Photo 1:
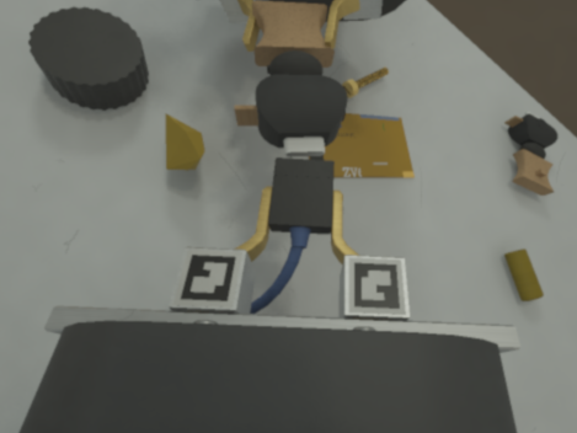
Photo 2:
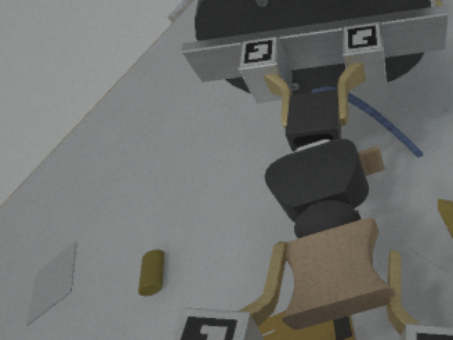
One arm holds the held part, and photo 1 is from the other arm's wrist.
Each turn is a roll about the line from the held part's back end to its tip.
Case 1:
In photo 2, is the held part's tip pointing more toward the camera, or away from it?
away
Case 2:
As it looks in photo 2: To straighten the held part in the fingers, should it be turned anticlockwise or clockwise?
clockwise
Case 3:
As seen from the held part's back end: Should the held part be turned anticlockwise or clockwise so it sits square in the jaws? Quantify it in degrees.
clockwise, 17°
